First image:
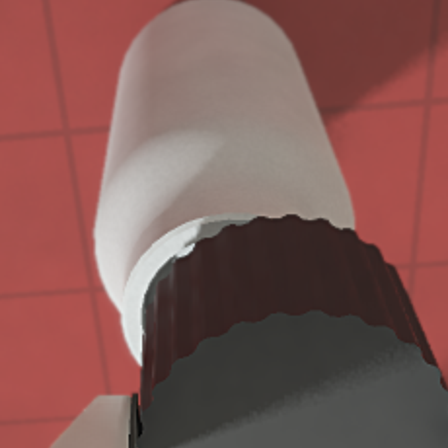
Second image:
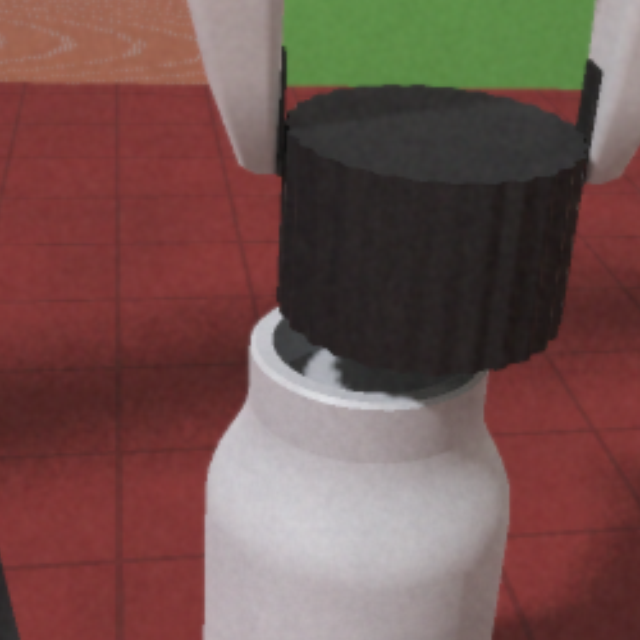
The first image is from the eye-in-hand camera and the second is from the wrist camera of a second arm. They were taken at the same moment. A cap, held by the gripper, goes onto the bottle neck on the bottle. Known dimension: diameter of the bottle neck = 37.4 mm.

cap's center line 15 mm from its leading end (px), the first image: [285, 392]

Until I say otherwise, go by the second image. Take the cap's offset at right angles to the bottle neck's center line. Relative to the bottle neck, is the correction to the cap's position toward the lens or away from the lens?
Toward the lens
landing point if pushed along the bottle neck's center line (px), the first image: [272, 318]
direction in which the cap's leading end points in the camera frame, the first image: [0.00, -0.61, 0.79]

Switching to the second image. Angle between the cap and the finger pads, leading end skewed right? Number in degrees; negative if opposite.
0
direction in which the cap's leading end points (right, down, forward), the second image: [-0.07, 0.89, 0.44]

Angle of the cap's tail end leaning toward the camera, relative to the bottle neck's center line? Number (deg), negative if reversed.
0
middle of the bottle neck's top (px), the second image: [370, 341]

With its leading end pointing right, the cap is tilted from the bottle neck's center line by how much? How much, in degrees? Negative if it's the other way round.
0
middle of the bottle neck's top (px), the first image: [231, 318]
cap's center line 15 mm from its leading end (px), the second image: [427, 213]
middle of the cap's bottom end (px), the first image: [276, 339]
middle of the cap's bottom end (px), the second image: [418, 303]
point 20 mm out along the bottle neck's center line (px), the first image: [238, 386]
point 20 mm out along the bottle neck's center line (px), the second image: [380, 223]
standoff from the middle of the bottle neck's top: 0.67 cm
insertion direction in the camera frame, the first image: [0.00, -0.62, 0.79]
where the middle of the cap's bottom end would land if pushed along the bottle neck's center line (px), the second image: [414, 342]
